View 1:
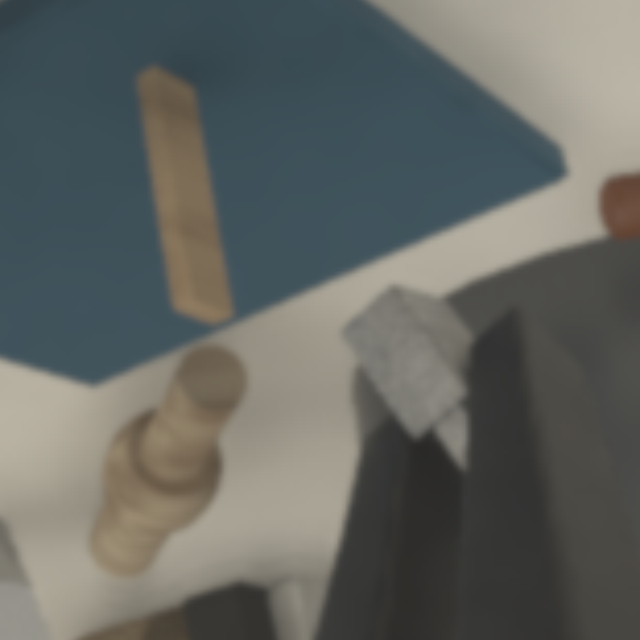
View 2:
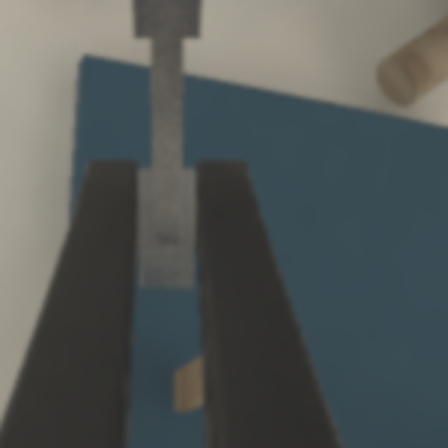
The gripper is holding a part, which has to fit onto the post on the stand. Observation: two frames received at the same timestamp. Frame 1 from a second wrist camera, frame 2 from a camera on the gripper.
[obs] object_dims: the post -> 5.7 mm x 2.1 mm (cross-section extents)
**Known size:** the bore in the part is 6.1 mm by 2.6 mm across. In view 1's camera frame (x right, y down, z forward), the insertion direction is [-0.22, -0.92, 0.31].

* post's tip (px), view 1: [203, 312]
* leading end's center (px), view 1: [392, 314]
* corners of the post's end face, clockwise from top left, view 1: [173, 309], [193, 300], [233, 315], [213, 324]
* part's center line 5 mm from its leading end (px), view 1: [424, 358]
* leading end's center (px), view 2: [167, 252]
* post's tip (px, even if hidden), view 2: [246, 355]
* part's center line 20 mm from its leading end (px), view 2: [167, 169]
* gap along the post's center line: 1.8 mm
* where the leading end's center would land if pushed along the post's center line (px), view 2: [162, 256]
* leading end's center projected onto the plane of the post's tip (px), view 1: [388, 295]
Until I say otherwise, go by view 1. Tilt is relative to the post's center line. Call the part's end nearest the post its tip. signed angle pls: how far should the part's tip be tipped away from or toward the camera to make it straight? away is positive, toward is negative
-3.6°
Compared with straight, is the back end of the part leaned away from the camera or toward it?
Toward the camera
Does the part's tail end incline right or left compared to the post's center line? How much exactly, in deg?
21.1 deg right
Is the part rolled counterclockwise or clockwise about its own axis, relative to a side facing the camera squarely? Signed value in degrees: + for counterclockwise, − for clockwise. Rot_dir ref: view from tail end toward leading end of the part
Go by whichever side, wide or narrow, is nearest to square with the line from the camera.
17.3
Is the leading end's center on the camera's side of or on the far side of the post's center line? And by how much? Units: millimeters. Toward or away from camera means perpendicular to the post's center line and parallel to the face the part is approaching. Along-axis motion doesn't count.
4.4 mm to the far side
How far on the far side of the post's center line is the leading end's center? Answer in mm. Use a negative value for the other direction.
4.4
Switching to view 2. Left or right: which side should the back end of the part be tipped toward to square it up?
Right
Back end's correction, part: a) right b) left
a
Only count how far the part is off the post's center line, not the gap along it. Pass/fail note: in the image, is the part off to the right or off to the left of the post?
Off to the left
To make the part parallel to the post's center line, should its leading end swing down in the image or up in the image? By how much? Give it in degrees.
7.7 deg up
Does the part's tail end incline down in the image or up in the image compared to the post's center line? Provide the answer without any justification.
up
